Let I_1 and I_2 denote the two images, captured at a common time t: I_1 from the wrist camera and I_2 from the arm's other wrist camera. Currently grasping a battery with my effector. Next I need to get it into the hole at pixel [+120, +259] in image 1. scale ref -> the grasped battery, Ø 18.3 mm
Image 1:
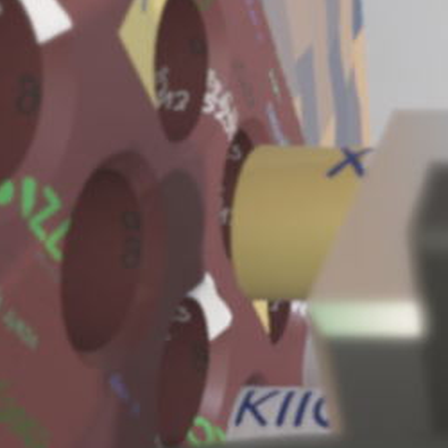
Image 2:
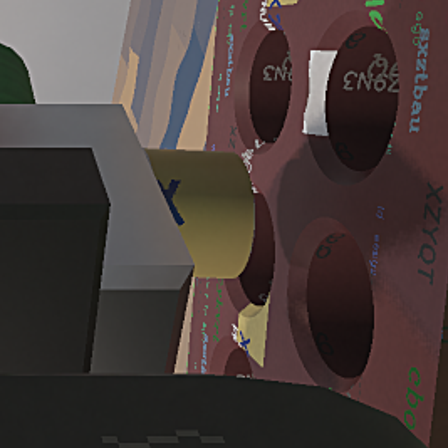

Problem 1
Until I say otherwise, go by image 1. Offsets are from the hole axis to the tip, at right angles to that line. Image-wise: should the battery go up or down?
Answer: Down
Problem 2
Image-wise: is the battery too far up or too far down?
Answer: Too far up
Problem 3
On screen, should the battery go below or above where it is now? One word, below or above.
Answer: below
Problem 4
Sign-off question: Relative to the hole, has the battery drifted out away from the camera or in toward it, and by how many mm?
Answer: Out away from the camera, 13 mm
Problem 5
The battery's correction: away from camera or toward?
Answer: Toward the camera.
